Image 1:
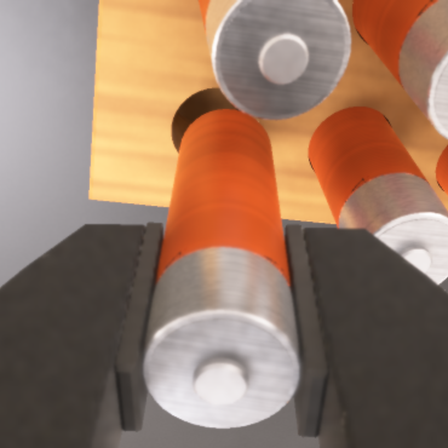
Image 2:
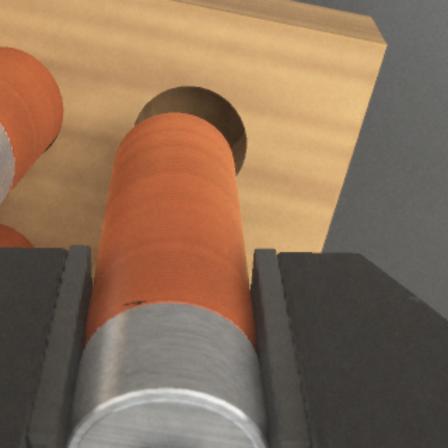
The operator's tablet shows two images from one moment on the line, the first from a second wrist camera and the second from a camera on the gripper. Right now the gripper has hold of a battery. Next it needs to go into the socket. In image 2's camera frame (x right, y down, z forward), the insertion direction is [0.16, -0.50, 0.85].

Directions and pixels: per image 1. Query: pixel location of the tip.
[225, 153]
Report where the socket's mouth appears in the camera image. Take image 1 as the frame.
[215, 130]
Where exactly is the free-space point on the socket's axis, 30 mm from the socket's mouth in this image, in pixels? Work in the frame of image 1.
[234, 235]
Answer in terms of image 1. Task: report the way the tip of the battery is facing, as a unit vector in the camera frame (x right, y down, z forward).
[0.05, -0.58, 0.81]
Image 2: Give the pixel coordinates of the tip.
[173, 170]
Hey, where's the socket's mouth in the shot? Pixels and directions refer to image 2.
[188, 145]
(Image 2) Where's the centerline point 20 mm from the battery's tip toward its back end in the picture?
[171, 254]
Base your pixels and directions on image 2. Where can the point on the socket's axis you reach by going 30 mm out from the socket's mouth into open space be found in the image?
[157, 238]
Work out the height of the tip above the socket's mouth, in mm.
8.7
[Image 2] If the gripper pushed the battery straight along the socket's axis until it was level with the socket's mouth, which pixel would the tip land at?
[181, 147]
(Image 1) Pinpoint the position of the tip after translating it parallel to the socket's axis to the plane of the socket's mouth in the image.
[220, 128]
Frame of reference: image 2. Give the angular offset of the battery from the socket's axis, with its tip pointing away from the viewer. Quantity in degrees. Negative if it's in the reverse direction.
-3
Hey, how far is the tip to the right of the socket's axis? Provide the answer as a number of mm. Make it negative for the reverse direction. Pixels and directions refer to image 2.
-0.7
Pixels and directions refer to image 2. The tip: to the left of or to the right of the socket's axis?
left
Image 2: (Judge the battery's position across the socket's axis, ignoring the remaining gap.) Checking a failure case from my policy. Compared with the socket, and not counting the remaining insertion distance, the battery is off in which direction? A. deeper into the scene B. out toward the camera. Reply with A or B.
A
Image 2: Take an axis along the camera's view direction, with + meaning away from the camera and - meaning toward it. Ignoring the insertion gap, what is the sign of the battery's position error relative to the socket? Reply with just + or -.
+
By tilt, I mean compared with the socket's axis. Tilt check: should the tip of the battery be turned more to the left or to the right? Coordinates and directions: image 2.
right
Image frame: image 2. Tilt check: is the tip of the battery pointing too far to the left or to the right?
left
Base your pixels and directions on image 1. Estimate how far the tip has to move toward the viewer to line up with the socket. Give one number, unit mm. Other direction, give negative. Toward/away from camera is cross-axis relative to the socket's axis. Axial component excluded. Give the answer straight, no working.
-0.2
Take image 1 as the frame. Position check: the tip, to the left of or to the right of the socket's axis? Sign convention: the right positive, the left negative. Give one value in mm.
1.0
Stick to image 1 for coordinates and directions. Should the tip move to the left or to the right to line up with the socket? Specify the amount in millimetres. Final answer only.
1.0 mm left
